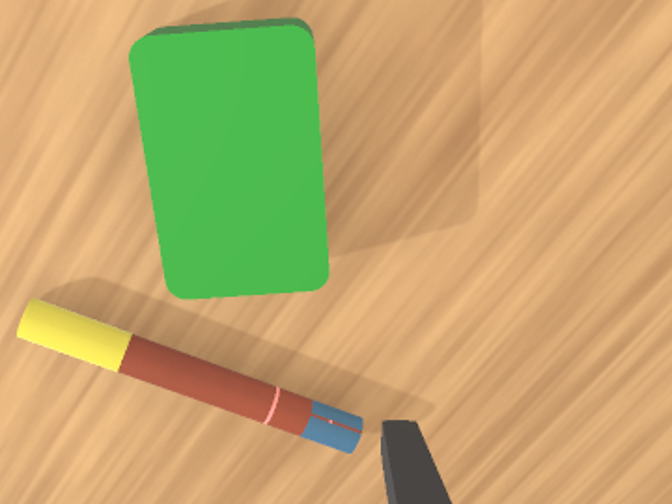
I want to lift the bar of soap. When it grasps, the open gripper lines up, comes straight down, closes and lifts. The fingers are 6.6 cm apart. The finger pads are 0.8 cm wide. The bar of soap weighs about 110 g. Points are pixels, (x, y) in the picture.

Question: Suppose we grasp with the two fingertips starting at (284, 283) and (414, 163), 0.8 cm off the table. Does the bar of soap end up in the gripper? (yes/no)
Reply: no
